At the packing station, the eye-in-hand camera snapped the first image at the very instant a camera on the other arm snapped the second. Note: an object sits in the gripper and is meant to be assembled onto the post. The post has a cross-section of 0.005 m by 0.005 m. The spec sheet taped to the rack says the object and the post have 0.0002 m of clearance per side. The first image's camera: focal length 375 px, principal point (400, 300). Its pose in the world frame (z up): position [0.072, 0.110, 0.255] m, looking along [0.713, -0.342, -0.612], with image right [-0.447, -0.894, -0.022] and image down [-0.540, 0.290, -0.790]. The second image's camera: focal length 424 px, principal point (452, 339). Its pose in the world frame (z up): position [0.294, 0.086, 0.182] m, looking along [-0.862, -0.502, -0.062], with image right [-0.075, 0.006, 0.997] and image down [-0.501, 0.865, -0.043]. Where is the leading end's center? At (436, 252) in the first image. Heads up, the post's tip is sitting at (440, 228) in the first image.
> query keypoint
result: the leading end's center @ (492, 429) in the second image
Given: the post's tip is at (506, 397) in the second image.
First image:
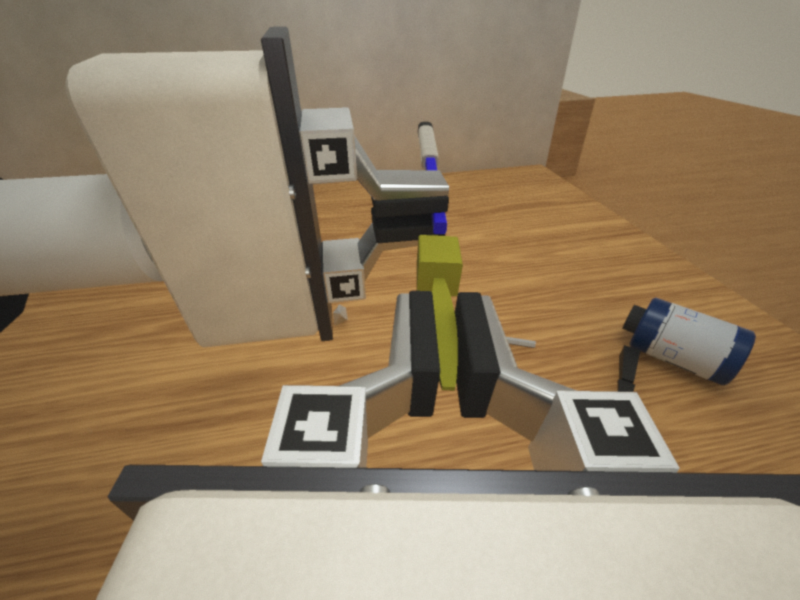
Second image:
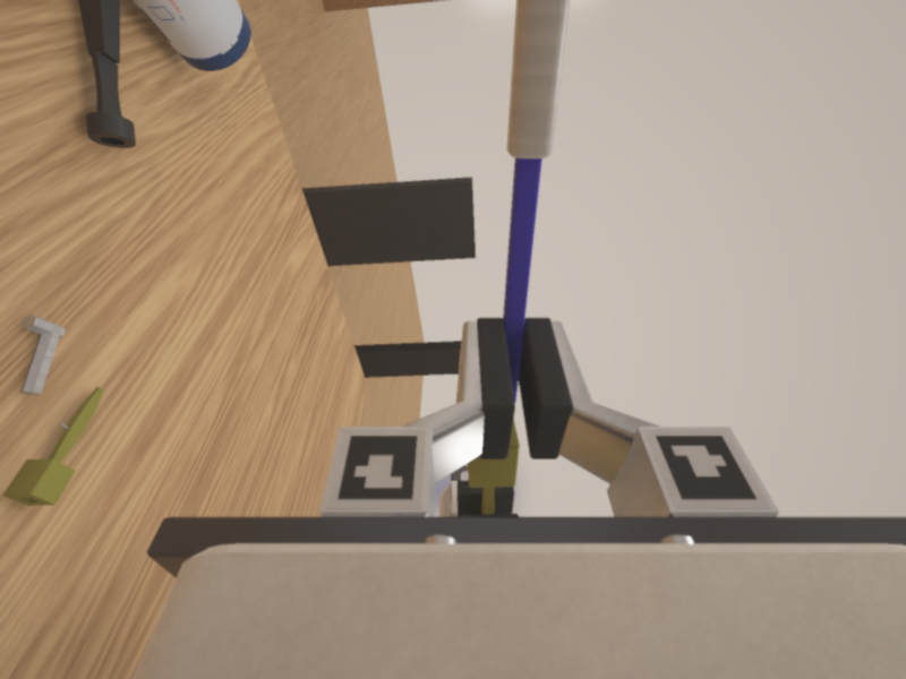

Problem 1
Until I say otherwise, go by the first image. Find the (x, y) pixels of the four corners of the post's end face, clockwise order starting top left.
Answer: (434, 222), (447, 222), (446, 234), (433, 233)

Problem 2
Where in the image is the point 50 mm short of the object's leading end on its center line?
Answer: (445, 358)

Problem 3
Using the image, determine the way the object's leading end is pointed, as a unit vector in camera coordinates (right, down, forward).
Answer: [0.02, -0.66, 0.75]

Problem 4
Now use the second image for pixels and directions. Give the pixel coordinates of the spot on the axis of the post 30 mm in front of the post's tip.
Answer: (500, 468)

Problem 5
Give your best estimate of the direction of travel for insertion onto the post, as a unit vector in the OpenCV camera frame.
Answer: [0.00, -0.84, -0.55]

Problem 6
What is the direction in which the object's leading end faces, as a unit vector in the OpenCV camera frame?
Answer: [-0.01, -0.85, -0.53]

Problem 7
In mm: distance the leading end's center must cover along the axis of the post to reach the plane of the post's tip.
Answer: 10.6 mm

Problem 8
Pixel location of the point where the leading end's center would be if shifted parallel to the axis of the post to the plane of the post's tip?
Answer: (494, 402)

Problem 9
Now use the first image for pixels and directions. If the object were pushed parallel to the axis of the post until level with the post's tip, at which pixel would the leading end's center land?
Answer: (434, 236)

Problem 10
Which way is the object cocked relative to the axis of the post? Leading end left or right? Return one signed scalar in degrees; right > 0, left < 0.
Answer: 1

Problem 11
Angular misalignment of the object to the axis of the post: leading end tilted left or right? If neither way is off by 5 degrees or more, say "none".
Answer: none

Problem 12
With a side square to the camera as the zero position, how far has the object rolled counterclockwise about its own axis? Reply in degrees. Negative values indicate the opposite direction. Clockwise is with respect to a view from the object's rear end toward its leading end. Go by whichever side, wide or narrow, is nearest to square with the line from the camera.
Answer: -10

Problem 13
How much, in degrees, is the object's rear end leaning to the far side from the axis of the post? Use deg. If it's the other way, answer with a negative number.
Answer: -1

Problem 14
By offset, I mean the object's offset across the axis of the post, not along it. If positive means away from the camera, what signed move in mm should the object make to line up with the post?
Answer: -3.2 mm

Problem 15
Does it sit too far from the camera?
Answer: Yes.

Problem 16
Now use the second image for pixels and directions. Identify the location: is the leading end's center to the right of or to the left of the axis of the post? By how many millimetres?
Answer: left, 3.3 mm

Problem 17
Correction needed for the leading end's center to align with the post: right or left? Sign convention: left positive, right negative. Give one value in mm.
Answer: -3.3

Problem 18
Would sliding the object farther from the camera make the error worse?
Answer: No
